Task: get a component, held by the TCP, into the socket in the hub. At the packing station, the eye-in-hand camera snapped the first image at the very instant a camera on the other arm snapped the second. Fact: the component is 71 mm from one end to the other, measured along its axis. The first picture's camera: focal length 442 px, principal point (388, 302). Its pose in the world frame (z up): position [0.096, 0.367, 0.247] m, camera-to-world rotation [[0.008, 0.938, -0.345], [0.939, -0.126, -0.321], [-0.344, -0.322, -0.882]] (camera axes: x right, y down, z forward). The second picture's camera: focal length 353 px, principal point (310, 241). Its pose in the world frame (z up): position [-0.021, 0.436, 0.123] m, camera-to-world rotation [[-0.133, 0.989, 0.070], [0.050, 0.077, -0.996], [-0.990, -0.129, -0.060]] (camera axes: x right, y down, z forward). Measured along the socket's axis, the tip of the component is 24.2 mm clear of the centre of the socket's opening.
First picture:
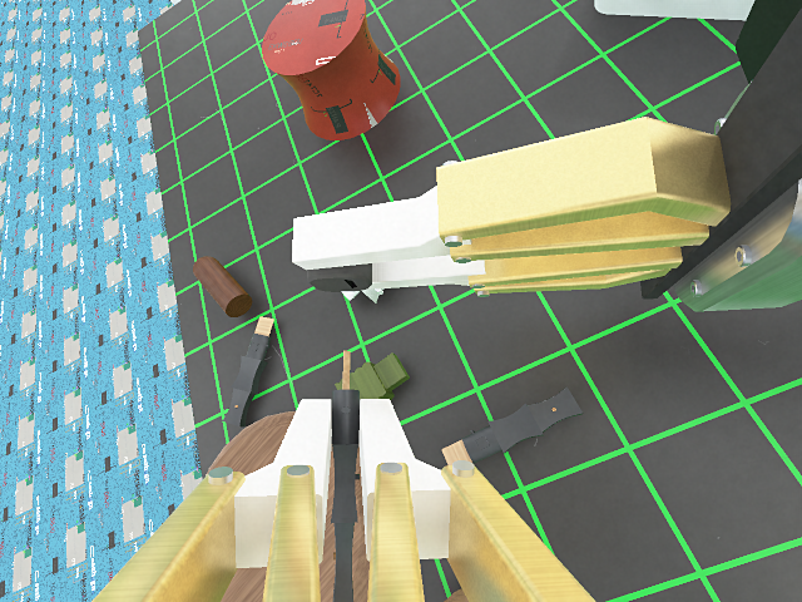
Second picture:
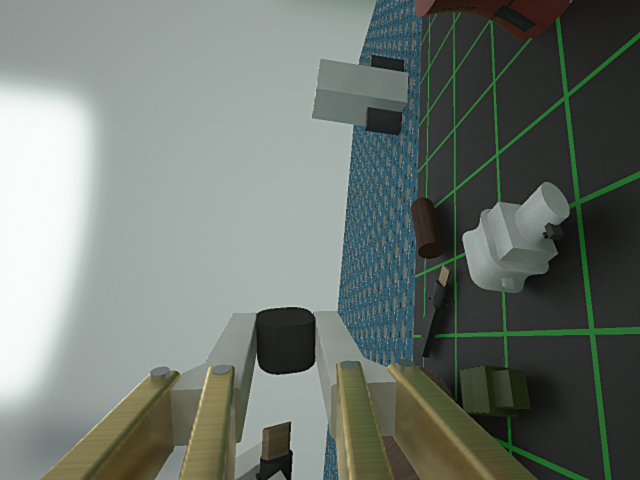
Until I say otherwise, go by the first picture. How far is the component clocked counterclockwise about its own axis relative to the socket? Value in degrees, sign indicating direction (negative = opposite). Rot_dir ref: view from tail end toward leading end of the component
-13

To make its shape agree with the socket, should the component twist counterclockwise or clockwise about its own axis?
counterclockwise

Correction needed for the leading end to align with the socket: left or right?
right

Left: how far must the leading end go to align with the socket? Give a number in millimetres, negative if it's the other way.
-1.5

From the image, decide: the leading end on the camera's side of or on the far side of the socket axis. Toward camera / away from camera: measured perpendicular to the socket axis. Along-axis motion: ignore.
camera's side

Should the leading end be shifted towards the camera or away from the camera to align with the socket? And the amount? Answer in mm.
2.5 mm away

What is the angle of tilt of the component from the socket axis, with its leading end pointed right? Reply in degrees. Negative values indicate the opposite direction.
0

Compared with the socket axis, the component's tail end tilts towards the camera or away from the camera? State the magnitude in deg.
4° towards

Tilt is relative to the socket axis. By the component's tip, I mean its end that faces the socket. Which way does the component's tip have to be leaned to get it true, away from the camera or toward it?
Toward
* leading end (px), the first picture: (346, 353)
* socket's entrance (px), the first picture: (351, 284)
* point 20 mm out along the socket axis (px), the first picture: (351, 341)
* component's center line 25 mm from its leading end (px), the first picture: (345, 432)
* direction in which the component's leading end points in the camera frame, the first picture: [-0.01, -0.96, 0.27]
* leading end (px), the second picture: (278, 426)
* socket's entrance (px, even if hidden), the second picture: (285, 367)
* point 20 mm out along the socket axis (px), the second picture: (285, 416)
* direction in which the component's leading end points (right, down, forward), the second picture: [0.06, -0.99, -0.10]
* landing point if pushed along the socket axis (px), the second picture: (277, 366)
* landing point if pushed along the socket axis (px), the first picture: (347, 282)

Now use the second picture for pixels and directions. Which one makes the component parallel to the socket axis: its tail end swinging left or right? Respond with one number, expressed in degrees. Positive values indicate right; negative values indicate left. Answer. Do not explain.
4

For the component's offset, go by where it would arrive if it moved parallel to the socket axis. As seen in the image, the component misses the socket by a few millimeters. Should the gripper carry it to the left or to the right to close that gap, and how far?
To the right, 2.9 mm

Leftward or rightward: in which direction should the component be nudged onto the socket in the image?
Rightward
